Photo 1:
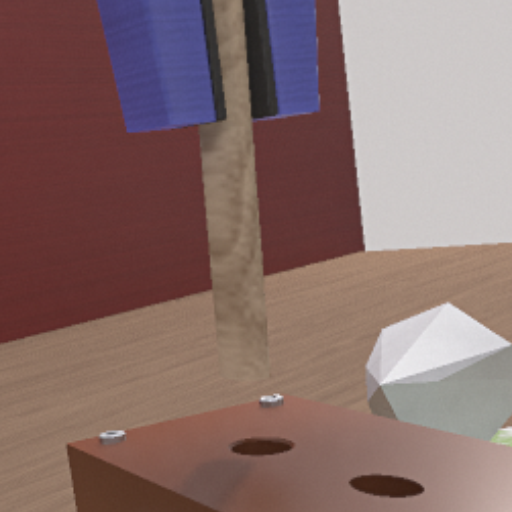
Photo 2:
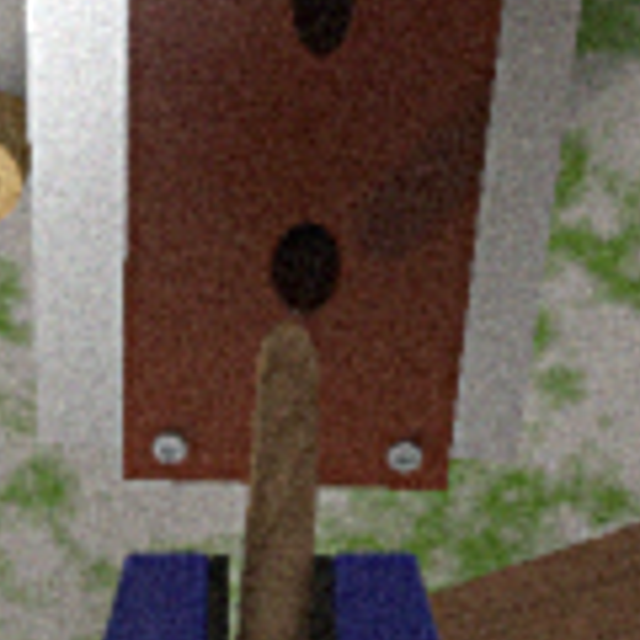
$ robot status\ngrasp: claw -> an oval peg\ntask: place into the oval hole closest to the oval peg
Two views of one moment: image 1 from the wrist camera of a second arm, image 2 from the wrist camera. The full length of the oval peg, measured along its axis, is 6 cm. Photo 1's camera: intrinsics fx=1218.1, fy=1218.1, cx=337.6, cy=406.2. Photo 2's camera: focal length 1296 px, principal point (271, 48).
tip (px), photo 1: (245, 375)
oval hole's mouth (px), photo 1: (261, 446)
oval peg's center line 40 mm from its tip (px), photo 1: (221, 85)
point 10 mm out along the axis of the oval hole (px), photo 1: (252, 375)
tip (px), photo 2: (287, 363)
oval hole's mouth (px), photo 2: (306, 269)
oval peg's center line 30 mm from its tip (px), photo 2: (278, 566)
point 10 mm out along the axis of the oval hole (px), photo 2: (309, 320)
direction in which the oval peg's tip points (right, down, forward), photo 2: [0.04, -0.33, 0.94]
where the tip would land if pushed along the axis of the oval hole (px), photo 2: (286, 315)
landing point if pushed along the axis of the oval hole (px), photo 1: (253, 437)

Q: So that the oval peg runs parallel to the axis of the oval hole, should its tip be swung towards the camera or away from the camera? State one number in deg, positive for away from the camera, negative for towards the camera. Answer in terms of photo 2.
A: -2

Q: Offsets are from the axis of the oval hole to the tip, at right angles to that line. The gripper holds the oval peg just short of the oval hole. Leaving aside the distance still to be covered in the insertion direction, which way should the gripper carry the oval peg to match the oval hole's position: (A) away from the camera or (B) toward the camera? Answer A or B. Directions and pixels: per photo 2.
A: B

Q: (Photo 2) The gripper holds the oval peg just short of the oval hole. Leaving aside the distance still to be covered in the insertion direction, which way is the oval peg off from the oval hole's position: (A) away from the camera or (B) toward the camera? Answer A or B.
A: A

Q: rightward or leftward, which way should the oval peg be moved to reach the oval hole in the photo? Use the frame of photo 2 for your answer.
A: rightward

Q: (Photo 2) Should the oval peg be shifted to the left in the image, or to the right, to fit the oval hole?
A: It should be shifted to the right.

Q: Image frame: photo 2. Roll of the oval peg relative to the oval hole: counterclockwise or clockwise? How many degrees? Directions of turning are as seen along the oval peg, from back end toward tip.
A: counterclockwise, 3 degrees

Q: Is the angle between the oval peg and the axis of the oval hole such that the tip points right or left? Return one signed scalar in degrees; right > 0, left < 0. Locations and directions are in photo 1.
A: -3

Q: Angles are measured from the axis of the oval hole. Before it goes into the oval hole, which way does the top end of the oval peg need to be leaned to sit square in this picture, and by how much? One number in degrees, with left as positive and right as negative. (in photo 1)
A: 3°
